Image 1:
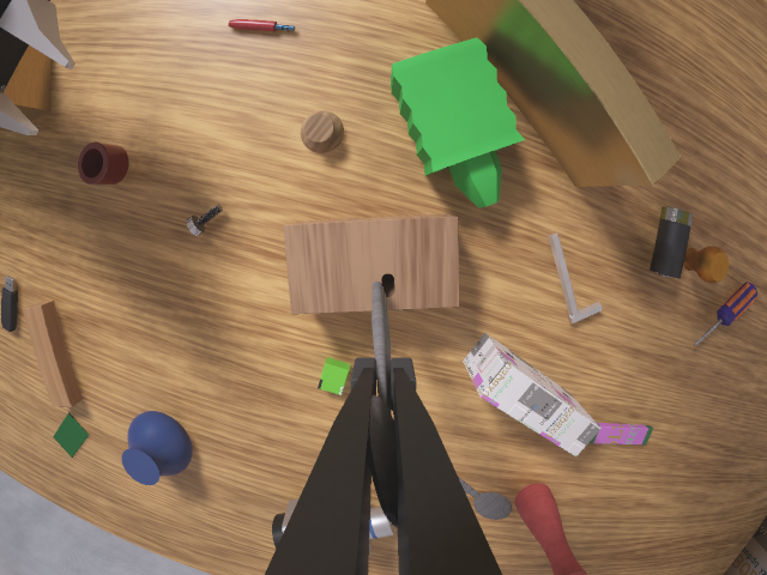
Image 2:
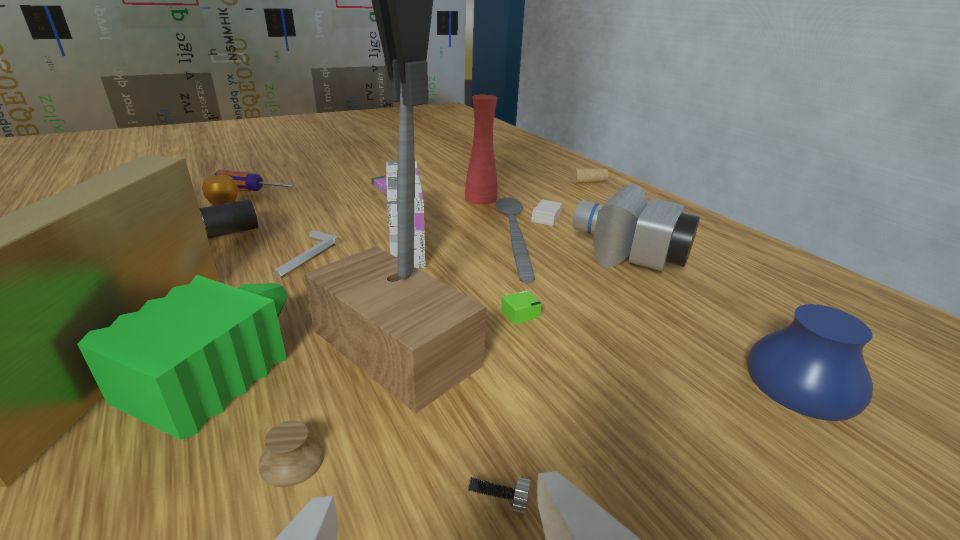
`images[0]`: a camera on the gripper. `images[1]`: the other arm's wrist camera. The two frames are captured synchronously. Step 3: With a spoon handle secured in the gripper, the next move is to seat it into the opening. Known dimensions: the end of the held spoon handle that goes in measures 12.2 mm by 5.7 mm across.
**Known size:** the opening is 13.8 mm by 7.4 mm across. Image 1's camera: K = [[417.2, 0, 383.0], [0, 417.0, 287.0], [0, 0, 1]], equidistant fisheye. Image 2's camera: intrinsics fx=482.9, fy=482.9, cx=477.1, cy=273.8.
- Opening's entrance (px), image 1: (388, 285)
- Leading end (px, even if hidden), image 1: (378, 289)
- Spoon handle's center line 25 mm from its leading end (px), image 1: (379, 303)
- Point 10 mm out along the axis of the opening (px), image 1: (388, 289)
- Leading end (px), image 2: (405, 277)
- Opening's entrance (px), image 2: (397, 276)
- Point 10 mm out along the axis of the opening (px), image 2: (396, 261)
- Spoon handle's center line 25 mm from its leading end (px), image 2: (405, 237)
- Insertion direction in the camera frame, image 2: [-0.03, 0.86, 0.51]
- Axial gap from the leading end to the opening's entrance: 1.2 mm
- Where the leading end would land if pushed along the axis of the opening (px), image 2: (405, 278)
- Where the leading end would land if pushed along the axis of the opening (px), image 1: (378, 288)
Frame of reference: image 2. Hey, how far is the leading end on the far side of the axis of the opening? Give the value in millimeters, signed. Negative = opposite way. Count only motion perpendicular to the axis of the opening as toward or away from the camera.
-3.1
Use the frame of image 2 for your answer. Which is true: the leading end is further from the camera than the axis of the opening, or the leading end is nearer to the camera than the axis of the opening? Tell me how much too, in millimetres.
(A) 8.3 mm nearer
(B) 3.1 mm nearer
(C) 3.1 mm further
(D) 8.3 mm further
B
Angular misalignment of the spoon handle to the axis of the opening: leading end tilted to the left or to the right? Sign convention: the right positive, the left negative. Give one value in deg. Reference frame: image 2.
-3
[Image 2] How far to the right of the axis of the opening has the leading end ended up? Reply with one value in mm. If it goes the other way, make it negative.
+4.6
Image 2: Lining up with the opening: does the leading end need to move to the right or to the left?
Left
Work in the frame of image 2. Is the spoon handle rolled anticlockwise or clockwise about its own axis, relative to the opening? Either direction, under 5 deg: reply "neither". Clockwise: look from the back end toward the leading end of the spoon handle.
Anticlockwise
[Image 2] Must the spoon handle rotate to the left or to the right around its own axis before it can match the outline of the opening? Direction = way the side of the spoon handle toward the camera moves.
Left
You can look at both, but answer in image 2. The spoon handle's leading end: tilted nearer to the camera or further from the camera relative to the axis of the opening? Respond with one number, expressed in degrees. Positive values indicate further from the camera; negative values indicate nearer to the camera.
-3
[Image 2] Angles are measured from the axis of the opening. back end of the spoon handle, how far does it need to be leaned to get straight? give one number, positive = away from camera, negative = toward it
-3°
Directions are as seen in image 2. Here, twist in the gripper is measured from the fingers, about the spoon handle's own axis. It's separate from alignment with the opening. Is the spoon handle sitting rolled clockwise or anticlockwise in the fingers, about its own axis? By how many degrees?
Anticlockwise, 19 deg
